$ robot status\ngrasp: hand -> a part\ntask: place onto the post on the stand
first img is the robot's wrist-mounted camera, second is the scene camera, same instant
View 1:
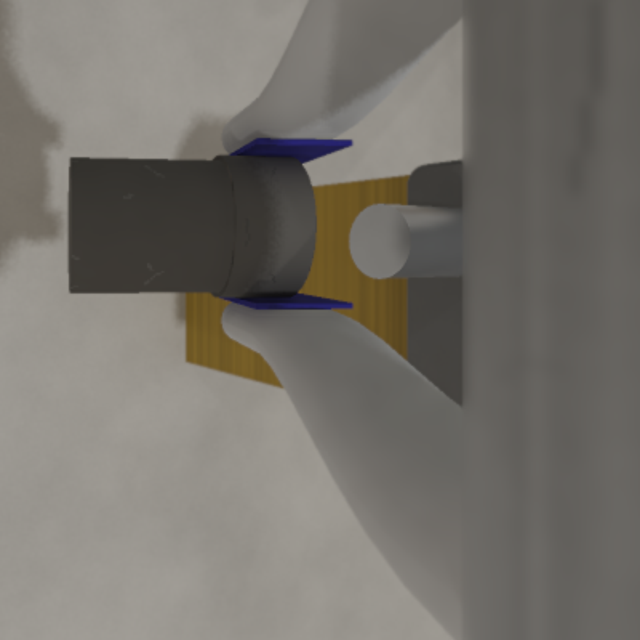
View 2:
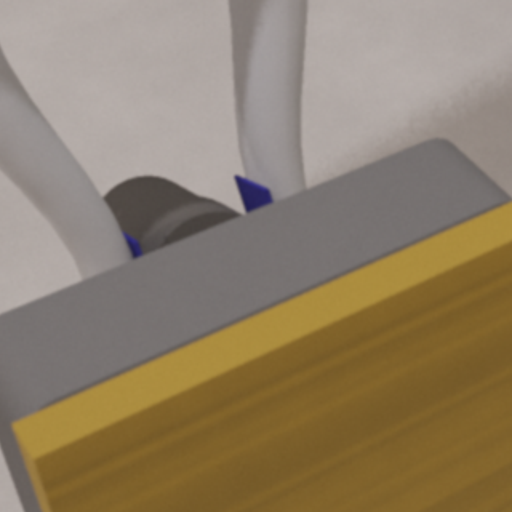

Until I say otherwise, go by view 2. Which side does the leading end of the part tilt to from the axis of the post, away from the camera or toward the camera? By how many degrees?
Toward, 21°
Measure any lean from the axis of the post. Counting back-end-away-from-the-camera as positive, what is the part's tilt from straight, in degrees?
21 degrees
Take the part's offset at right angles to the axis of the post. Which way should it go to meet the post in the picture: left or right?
Left
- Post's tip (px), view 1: [378, 241]
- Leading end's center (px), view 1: [288, 227]
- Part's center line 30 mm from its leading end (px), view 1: [75, 225]
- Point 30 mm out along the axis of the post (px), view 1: [225, 239]
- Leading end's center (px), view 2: [214, 275]
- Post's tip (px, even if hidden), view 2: [267, 363]
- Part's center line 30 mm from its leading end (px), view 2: [147, 231]
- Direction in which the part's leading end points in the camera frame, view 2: [0.57, 0.25, -0.79]
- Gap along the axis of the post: 20 mm
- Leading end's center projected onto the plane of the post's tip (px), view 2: [278, 353]
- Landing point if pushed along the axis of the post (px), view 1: [383, 229]
